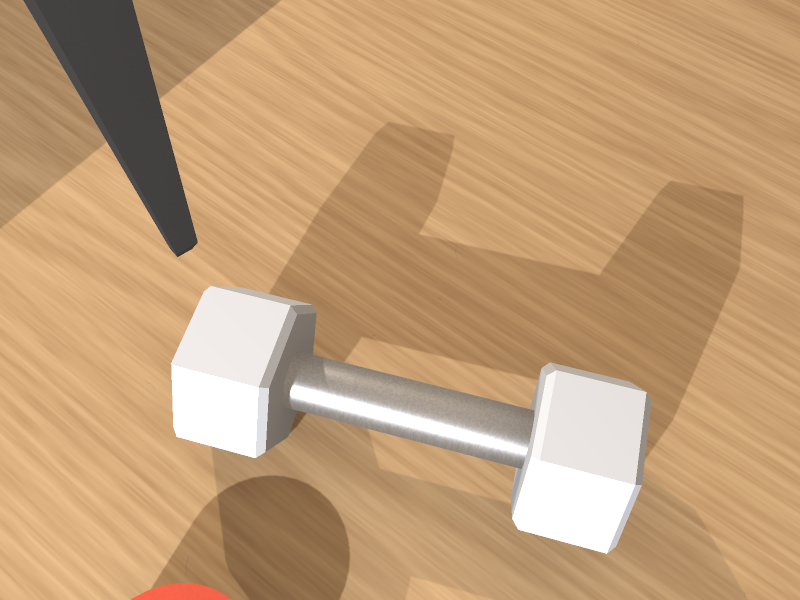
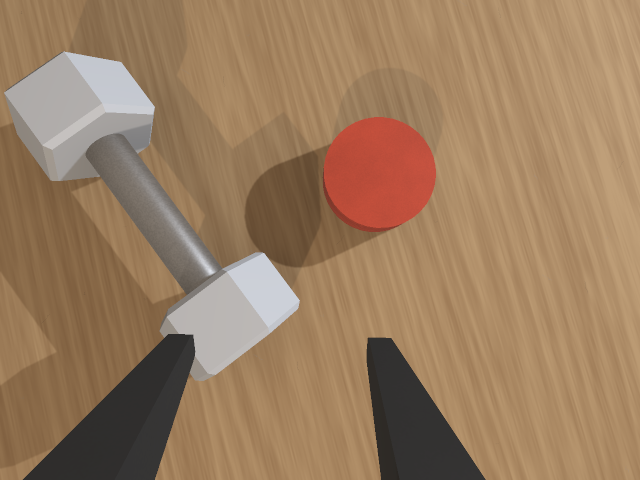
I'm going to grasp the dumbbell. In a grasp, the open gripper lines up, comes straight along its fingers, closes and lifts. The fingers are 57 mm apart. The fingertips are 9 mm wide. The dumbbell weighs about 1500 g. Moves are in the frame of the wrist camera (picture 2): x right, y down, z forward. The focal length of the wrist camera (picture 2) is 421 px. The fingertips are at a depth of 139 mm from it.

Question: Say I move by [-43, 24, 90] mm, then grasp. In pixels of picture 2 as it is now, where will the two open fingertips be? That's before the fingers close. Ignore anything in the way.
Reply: [165, 347] and [270, 349]

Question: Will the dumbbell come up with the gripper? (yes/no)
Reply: no
